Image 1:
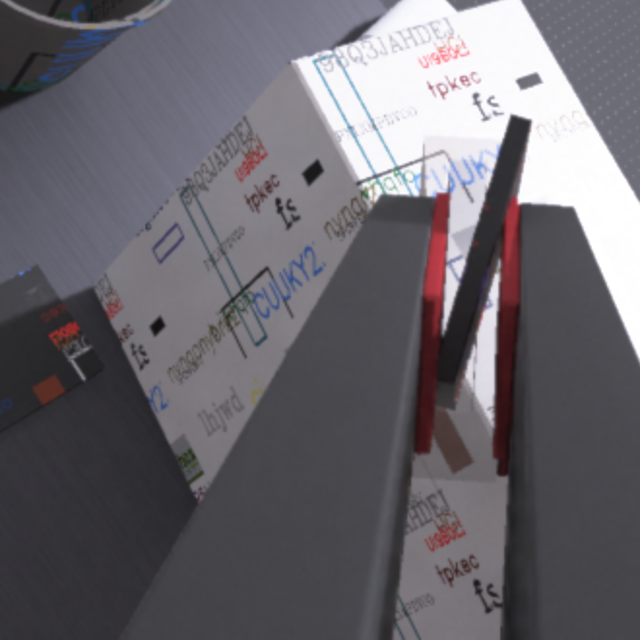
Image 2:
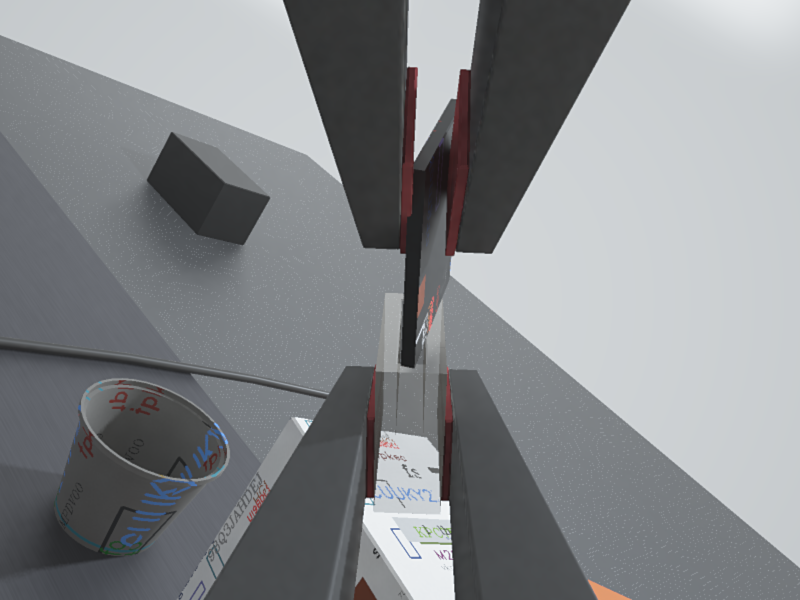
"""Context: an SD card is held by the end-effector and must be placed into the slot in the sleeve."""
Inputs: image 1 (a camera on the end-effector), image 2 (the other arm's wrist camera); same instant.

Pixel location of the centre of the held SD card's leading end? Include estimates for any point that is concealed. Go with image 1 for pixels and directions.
[478, 297]
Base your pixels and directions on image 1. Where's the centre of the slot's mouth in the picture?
[460, 267]
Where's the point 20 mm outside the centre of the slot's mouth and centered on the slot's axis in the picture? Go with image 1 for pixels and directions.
[460, 184]
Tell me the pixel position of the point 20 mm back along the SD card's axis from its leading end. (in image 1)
[480, 267]
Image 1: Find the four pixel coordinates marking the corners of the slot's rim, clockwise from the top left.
[449, 160], [486, 162], [472, 383], [432, 381]
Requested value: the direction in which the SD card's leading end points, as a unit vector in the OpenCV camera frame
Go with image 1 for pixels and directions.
[-0.01, 0.29, 0.96]
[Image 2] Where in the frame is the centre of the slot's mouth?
[412, 328]
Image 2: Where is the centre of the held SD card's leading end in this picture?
[426, 320]
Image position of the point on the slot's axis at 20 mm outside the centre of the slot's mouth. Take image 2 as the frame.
[416, 210]
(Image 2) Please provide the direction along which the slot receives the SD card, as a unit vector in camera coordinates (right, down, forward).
[-0.02, 0.93, 0.36]
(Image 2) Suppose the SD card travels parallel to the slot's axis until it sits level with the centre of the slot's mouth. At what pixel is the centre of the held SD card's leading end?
[426, 341]
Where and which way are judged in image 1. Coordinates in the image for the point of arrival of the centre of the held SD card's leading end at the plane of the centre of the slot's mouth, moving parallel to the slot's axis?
[477, 309]
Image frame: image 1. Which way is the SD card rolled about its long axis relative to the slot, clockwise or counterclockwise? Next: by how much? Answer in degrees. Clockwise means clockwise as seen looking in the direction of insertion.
13 degrees clockwise
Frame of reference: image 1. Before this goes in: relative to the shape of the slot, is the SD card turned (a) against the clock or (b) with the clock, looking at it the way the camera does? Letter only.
b
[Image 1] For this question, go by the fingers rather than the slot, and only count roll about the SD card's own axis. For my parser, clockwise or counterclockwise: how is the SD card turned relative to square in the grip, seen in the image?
clockwise
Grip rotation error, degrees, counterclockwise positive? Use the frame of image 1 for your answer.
-13°
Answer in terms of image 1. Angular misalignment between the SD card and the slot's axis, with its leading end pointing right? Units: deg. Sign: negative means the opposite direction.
0
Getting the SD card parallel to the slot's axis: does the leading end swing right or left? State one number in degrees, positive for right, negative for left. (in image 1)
0
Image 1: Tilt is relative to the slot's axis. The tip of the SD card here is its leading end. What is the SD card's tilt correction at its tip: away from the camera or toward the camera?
The tip needs 15° toward the camera.
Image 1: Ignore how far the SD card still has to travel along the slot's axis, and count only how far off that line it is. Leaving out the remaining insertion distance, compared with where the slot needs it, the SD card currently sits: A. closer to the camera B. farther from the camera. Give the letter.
A
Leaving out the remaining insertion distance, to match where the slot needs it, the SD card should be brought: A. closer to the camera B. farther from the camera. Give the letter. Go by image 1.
B
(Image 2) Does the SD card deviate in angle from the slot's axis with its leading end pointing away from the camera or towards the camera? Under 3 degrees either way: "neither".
Away
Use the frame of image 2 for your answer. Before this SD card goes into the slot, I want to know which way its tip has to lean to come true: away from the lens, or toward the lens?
Toward the lens
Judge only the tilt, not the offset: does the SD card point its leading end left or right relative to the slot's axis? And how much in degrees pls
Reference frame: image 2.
1 degree left
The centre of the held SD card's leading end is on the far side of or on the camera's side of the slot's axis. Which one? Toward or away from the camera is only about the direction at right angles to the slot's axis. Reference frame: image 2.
Camera's side
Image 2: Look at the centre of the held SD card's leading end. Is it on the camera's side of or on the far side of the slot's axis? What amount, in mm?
4.8 mm to the camera's side
